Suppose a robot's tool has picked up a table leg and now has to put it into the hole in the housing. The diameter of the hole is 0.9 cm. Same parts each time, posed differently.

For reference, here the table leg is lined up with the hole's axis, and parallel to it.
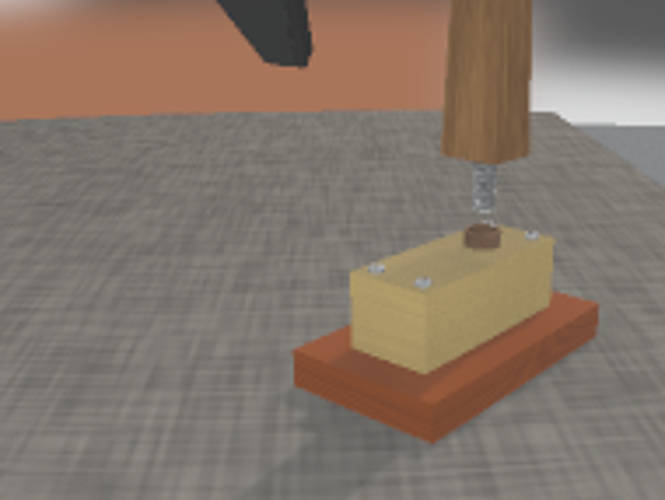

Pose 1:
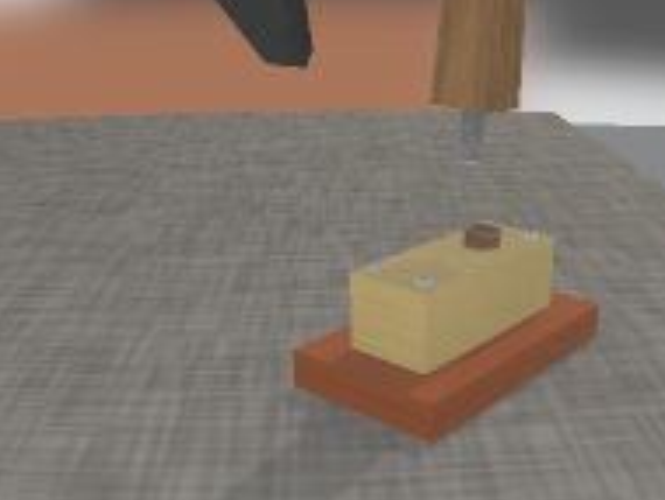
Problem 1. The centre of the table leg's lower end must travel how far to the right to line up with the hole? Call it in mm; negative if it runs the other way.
5.0
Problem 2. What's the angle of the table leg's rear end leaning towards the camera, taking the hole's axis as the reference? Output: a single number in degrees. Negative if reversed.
-1
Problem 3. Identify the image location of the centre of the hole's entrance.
(482, 229)
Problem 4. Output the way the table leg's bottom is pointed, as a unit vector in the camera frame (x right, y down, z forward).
[-0.09, 0.95, 0.29]

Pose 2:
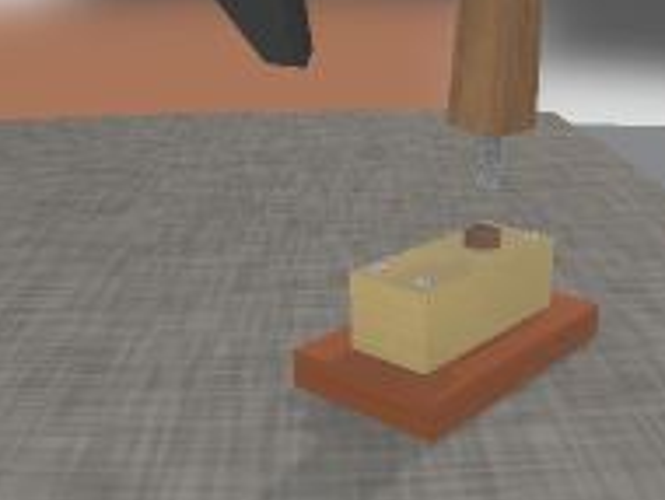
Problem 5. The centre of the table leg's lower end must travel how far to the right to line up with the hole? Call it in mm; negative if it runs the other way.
-0.7
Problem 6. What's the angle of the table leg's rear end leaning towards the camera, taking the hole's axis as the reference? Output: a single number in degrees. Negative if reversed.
2
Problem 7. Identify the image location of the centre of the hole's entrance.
(482, 229)
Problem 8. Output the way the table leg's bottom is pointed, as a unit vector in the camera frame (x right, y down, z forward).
[-0.08, 0.94, 0.34]

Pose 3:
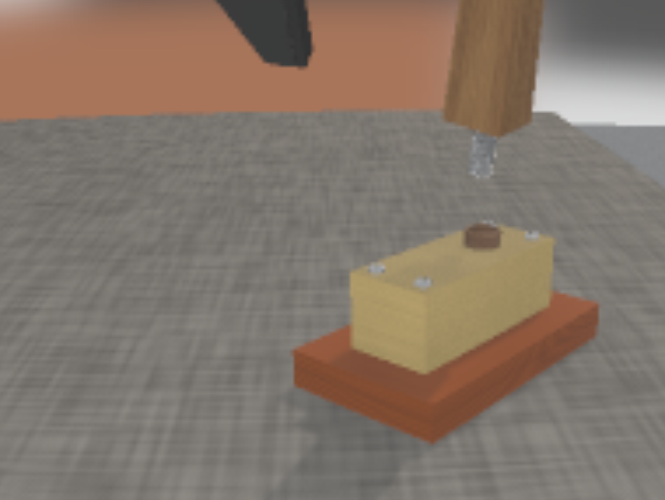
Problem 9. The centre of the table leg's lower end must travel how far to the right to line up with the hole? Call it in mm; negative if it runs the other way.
1.5
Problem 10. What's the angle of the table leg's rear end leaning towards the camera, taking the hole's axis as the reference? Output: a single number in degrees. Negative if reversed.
10
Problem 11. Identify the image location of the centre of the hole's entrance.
(482, 229)
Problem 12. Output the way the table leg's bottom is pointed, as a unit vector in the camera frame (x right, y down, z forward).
[-0.12, 0.88, 0.46]

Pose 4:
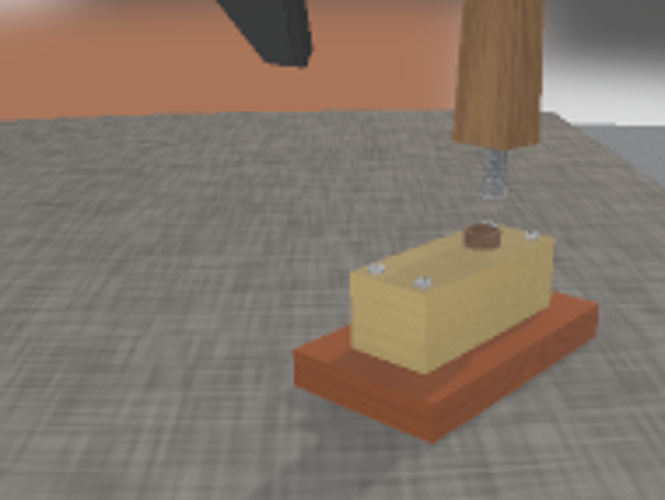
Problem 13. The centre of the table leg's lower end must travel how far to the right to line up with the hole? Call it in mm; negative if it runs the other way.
-3.0
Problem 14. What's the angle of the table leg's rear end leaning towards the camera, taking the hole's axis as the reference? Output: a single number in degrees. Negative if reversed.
-2
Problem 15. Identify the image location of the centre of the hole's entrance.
(482, 229)
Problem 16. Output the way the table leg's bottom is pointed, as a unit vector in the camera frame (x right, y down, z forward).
[-0.05, 0.96, 0.28]
